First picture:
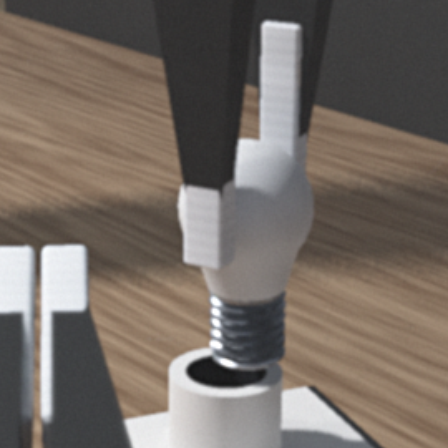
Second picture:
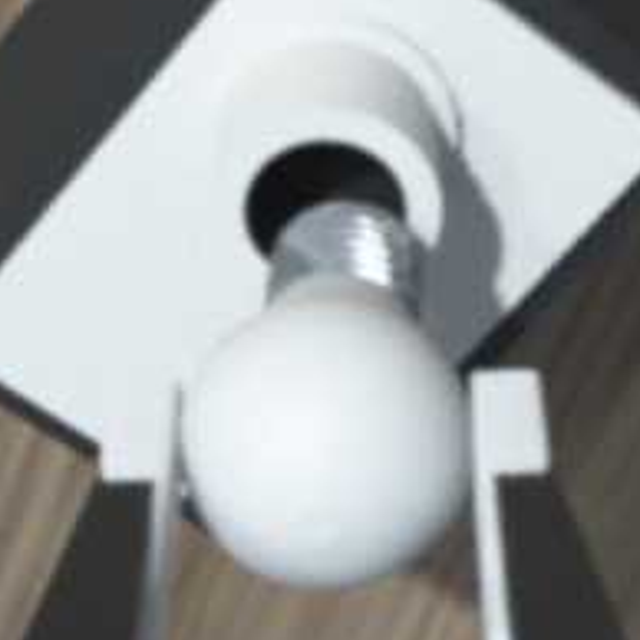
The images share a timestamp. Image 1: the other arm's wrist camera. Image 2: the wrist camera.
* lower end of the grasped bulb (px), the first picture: [248, 353]
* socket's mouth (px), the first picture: [225, 371]
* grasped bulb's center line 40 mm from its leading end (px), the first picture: [245, 148]
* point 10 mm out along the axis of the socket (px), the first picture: [226, 321]
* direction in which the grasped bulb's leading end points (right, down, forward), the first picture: [0.06, 0.91, 0.41]
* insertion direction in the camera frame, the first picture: [0.03, 0.93, 0.37]
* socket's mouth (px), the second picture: [325, 213]
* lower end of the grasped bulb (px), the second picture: [347, 266]
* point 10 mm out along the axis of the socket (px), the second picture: [324, 266]
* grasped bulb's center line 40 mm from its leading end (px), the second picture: [316, 520]
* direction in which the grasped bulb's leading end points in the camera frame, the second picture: [0.05, -0.53, 0.84]
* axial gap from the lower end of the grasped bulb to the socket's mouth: 3.6 mm
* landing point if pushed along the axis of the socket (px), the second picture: [347, 247]
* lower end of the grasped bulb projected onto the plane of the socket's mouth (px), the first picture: [247, 371]
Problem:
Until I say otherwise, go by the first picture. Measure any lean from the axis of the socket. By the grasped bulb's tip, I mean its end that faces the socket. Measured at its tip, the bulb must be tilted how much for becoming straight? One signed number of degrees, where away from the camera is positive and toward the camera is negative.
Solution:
-3°
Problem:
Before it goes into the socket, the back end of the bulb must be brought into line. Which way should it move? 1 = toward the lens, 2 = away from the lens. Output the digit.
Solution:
2
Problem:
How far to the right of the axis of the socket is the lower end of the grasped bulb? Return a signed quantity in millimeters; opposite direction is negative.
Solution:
4.0
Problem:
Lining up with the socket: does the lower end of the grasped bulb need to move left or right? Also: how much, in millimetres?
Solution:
left, 4.0 mm
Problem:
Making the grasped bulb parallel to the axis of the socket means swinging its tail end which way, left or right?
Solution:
right
